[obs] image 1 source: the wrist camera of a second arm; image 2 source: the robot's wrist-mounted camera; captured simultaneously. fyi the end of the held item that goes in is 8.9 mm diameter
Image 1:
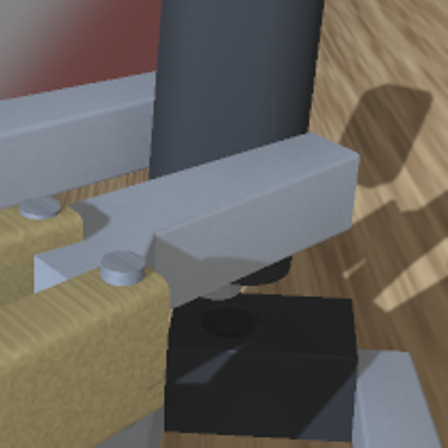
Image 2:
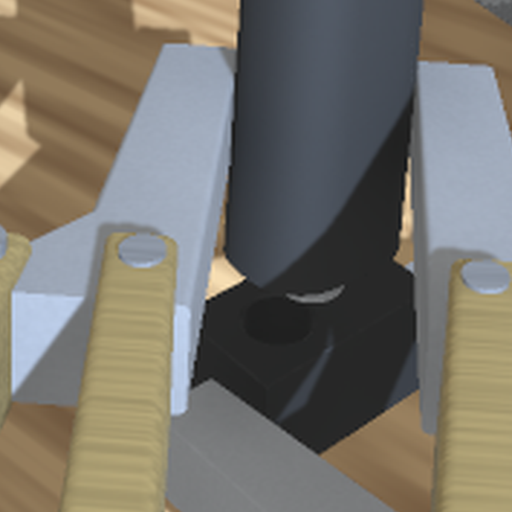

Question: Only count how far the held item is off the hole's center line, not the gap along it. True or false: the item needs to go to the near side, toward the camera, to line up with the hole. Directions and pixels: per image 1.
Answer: False

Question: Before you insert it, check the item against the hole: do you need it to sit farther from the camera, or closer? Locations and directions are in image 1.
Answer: Farther

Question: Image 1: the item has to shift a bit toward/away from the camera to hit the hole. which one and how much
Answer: away, 7.9 mm

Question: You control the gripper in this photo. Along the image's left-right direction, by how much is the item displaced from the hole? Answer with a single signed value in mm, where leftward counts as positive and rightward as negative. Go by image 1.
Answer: +2.5 mm

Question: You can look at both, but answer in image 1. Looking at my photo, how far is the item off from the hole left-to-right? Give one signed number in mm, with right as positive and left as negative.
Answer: -2.5 mm

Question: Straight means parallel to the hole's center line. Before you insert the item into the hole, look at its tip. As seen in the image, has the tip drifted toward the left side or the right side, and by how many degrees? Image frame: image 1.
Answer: The left side, 4 degrees

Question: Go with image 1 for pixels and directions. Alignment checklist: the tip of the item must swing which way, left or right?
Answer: right

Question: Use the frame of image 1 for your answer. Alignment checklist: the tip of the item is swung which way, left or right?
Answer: left
